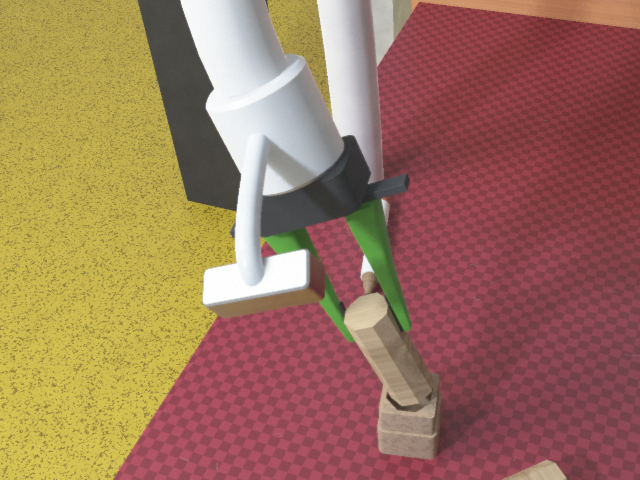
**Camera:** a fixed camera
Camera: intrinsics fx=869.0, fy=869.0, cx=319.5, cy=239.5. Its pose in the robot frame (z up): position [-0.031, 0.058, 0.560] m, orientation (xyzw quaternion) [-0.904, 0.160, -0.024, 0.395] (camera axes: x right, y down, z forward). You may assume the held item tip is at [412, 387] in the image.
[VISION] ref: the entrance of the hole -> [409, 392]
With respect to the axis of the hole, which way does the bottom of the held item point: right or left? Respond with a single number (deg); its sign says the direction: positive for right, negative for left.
21
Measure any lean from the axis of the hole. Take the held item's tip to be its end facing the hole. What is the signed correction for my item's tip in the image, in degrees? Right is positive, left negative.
-21°
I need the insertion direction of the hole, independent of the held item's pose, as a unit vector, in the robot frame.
[0.00, 0.00, -1.00]
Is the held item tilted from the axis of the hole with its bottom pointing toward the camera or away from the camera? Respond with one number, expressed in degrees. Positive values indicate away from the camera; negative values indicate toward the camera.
-3
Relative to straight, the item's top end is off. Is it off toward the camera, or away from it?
away
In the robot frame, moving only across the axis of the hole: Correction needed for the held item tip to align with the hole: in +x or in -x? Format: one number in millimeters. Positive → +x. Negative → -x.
-2
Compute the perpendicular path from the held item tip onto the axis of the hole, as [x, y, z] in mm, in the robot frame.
[-2.2, 0.4, 0.0]
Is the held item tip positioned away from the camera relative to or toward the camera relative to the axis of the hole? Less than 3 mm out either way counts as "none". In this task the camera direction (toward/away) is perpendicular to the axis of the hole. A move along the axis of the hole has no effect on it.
none
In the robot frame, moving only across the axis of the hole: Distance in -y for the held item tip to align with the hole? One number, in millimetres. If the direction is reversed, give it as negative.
0
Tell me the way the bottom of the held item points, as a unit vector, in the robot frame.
[0.31, -0.18, -0.93]
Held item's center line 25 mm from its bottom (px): [400, 367]
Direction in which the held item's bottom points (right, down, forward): [0.43, 0.70, 0.57]
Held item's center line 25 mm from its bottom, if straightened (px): [411, 367]
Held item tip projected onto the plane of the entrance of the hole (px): [412, 392]
